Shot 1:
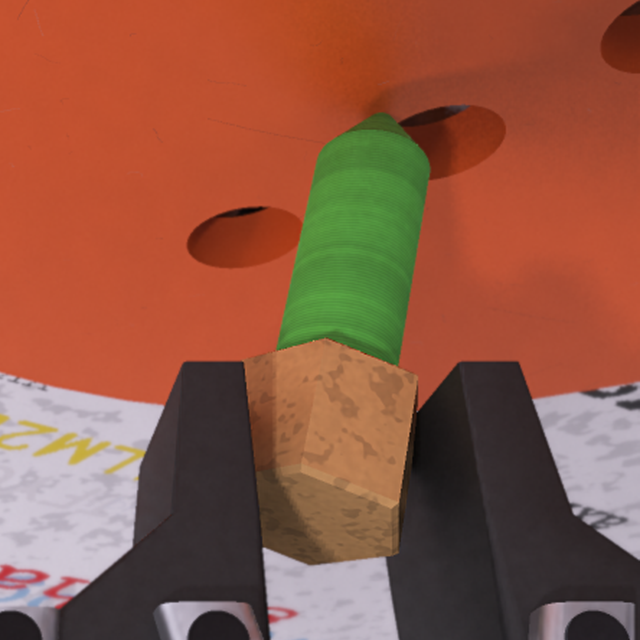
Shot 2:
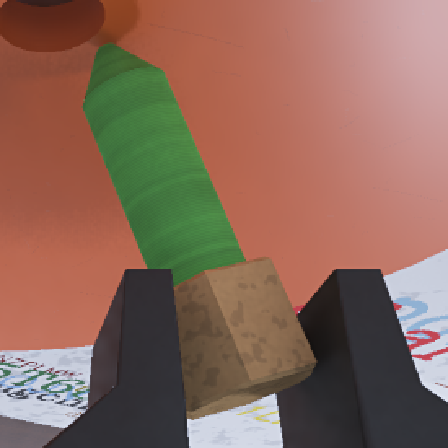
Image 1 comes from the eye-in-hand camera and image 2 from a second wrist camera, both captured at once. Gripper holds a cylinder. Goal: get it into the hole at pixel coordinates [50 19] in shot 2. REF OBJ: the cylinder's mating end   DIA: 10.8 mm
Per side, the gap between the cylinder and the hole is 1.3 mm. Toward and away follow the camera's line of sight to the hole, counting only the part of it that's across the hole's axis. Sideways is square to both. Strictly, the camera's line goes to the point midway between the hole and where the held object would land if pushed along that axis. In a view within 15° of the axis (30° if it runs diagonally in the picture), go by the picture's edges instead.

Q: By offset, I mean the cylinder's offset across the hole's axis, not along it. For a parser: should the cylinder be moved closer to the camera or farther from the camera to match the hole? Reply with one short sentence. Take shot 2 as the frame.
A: It should be moved closer to the camera.
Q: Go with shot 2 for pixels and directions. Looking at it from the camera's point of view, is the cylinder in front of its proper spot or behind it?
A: behind
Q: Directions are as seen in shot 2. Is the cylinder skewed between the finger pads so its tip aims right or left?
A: left
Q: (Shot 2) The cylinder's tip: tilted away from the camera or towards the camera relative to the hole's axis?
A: towards
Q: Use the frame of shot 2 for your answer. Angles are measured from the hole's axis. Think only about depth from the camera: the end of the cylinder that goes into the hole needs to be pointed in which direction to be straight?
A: Away from the camera
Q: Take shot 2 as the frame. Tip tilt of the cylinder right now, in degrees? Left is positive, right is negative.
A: +17°
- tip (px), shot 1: (381, 120)
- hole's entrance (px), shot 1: (438, 144)
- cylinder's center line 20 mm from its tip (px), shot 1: (352, 274)
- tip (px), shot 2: (105, 48)
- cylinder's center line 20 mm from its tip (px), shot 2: (163, 186)
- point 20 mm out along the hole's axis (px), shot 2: (55, 161)
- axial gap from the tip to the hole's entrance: 0.5 mm
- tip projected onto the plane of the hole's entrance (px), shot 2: (105, 45)
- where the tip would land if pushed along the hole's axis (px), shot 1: (380, 116)
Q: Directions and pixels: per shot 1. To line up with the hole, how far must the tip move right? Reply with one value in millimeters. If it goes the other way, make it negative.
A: 4.9
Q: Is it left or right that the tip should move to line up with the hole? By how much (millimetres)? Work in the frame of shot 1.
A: 4.9 mm right
